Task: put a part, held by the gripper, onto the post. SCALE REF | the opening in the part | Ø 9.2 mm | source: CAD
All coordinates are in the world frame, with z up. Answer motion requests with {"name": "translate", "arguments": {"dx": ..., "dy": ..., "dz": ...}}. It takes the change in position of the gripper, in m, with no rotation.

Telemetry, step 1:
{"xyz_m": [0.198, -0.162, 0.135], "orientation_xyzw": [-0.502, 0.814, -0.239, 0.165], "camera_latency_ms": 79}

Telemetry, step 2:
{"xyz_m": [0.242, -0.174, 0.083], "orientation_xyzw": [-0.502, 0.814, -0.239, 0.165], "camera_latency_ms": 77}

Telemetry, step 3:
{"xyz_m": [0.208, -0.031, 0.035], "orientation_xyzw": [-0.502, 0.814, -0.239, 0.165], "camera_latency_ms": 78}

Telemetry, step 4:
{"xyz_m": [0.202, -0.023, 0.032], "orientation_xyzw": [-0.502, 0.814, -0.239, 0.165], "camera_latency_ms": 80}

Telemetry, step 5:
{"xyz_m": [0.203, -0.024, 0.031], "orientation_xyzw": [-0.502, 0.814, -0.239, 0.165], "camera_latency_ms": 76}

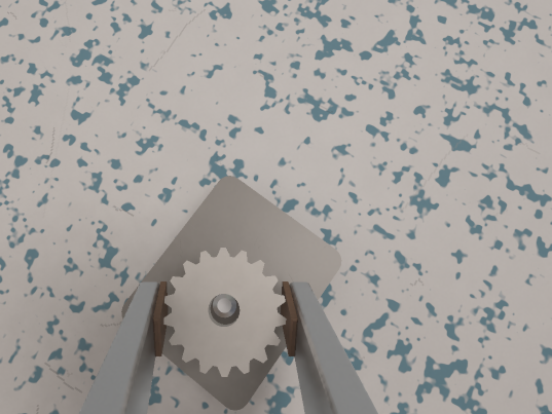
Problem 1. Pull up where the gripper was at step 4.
[0.202, -0.023, 0.032]
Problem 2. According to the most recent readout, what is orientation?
[-0.502, 0.814, -0.239, 0.165]
